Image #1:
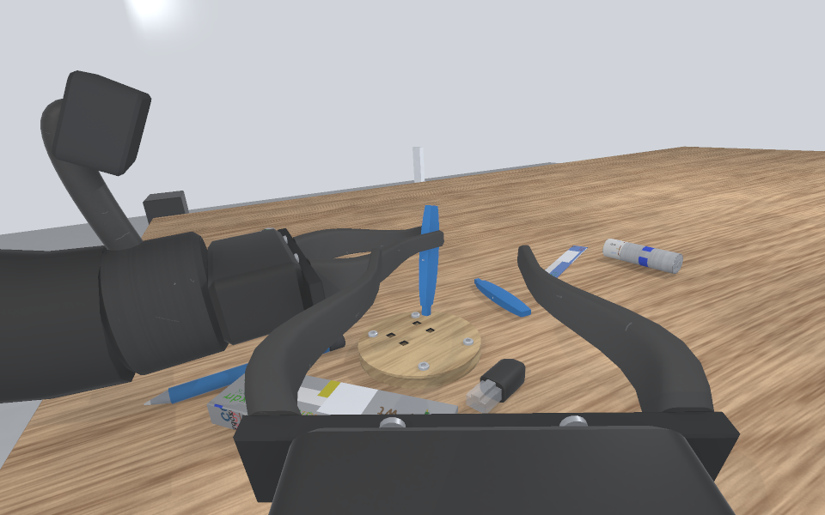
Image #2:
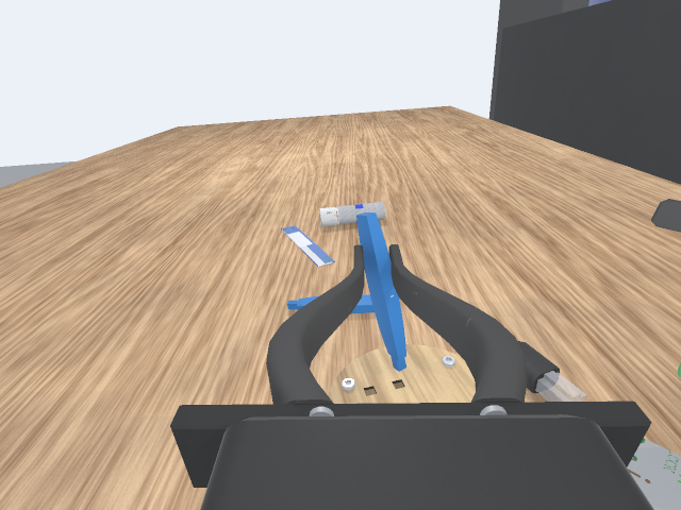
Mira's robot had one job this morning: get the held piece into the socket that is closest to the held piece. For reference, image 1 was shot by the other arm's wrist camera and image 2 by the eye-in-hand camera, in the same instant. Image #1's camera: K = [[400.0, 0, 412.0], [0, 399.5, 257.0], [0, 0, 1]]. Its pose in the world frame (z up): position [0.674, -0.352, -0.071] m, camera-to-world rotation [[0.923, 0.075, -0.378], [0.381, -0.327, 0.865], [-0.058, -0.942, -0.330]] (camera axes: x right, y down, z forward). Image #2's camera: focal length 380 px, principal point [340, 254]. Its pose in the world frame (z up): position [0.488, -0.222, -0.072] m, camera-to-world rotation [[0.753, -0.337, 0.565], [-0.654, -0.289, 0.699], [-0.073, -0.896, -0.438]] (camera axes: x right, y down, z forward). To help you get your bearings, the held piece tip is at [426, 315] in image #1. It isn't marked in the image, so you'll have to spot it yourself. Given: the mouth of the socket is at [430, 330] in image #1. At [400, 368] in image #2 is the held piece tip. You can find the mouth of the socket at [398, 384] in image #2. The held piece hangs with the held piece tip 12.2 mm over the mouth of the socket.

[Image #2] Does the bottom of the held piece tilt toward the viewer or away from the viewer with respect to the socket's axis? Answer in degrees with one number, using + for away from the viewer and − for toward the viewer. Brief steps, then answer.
If it were straight, the held piece would be seen about 47° from end-on
It's seen about 58° from end-on
Its tail end leans 58 - 47 = 11° away from the viewer, so its bottom points toward the viewer
Answer: -11
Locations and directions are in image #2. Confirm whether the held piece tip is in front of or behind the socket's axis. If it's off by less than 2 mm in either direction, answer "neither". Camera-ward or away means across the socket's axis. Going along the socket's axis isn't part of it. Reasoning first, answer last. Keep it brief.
Image #2: bottom at [400, 368], socket at [398, 384]
Image #1: bottom at [426, 315], socket at [430, 330]
Let g be the gap along the axis, d the offset away from image #2's camera, and s the offset to the right in image #2
s ≈ 0.8 mm
In image #2 it looks 6.8 mm out along the axis: 0.71 g + 0.71 d = 6.8
In image #1 it looks -2.2 mm across the axis (right is positive): 0.94 d + 0.34 s = -2.2
Solving: g = 12.2 mm, d = -2.6 mm
Answer: in front
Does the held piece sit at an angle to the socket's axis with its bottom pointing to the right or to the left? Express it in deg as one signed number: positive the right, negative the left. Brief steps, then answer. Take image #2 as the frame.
Bottom at [400, 368]
50 mm back along its center line: [376, 263]
If it were straight, that would be at [399, 269]
The difference has a component of 23.2 px to the left
At about 2.51 px/mm, that's 23.2 / 2.51 = 9.2 mm
Its tail end leans asin(9.2 / 50) = 11° that way, so its bottom points to the right
Answer: 11
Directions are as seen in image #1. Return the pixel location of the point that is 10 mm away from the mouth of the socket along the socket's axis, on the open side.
[429, 316]
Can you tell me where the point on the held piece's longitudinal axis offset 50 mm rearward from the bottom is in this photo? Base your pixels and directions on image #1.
[429, 238]
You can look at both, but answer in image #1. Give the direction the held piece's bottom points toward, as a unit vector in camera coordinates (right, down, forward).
[-0.04, 0.99, 0.10]
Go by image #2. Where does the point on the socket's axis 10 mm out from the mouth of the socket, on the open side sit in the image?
[398, 367]
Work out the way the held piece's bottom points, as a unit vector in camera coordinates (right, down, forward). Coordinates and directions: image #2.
[0.23, 0.94, 0.24]
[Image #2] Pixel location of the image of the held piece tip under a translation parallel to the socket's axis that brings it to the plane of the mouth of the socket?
[400, 388]
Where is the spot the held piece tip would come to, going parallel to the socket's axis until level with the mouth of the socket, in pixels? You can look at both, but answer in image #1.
[427, 331]
